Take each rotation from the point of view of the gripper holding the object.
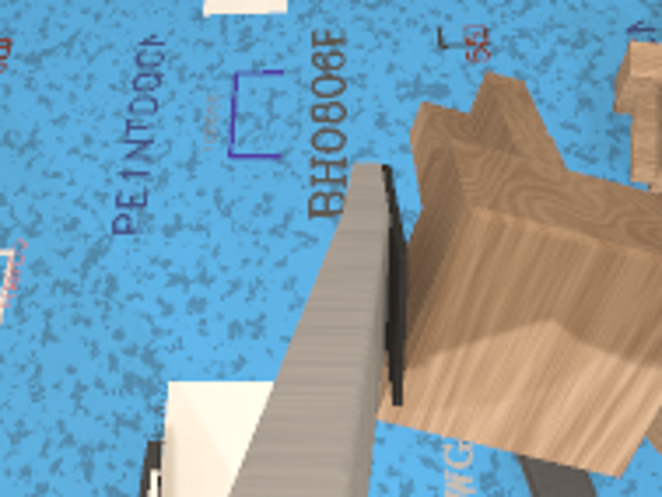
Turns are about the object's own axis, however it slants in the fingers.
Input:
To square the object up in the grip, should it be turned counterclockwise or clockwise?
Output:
counterclockwise
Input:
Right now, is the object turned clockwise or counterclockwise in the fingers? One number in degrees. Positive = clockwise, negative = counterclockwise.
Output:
+16
